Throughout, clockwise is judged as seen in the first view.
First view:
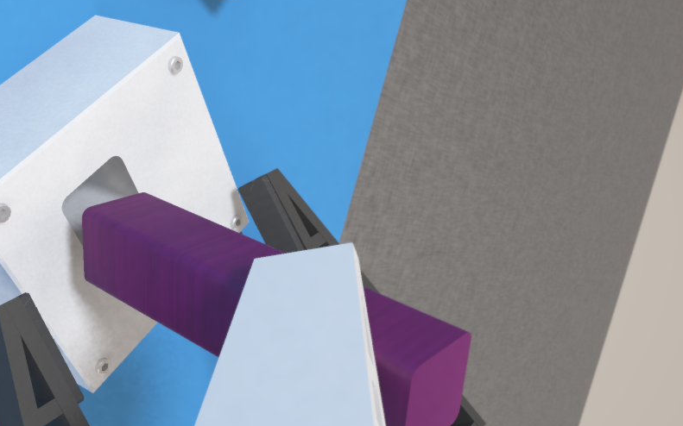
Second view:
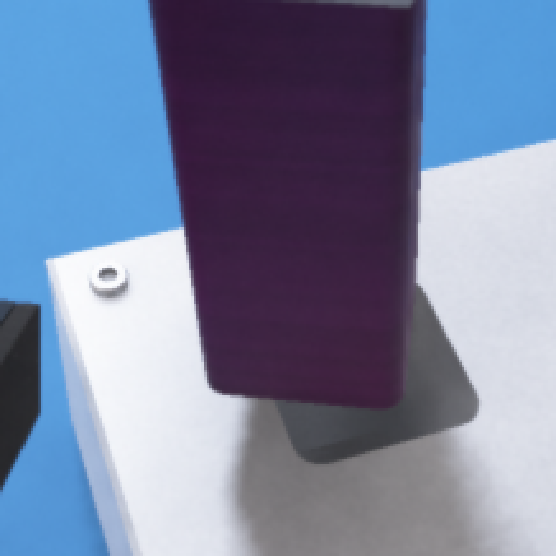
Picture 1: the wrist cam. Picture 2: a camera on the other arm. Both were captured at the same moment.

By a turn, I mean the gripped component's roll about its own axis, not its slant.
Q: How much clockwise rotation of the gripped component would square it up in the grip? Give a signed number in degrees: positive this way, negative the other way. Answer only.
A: -30
